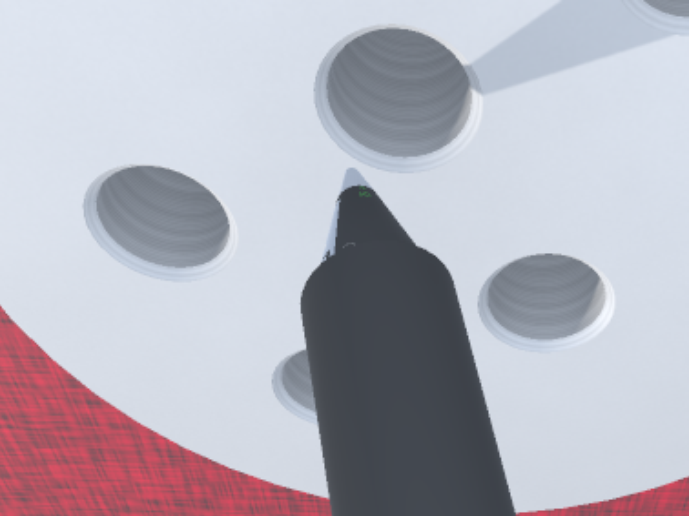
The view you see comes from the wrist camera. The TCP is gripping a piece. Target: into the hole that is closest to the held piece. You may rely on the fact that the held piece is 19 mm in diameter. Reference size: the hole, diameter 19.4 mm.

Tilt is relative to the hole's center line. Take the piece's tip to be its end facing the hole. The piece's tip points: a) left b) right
a
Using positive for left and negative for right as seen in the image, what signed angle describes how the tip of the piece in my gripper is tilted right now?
12°
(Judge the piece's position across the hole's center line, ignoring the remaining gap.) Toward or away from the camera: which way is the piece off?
Away from the camera
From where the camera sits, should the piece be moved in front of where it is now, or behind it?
in front
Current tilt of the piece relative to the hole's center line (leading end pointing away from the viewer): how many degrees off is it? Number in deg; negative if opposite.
3
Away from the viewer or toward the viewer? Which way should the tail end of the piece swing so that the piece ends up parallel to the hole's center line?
away
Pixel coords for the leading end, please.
(351, 173)
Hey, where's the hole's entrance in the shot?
(399, 103)
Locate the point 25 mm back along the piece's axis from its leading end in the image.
(378, 303)
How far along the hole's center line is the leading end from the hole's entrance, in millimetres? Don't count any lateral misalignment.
6.3 mm
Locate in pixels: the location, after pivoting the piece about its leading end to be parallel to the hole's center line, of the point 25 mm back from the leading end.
(336, 309)
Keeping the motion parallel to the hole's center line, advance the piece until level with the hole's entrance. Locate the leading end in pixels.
(355, 143)
